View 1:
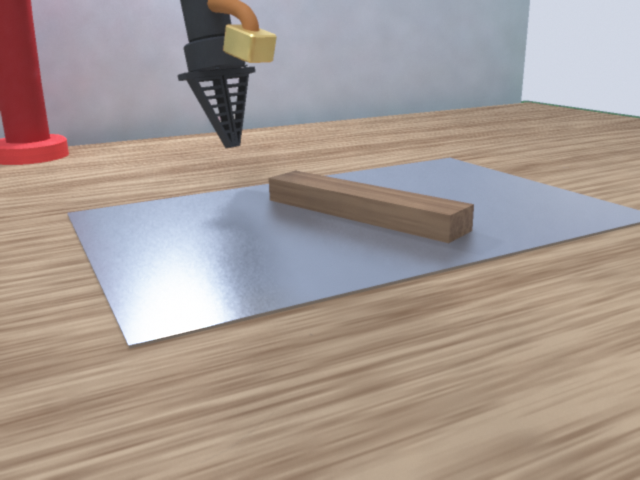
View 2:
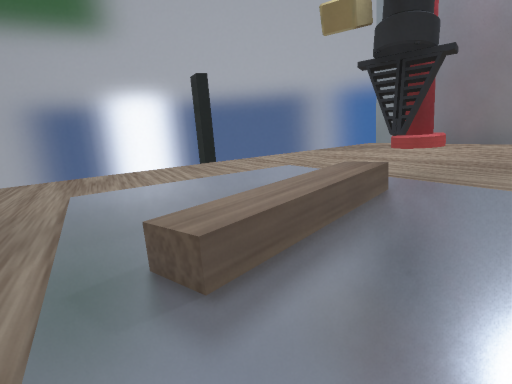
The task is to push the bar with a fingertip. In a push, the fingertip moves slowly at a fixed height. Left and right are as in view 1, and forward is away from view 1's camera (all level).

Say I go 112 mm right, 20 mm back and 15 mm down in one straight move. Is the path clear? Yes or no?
Yes
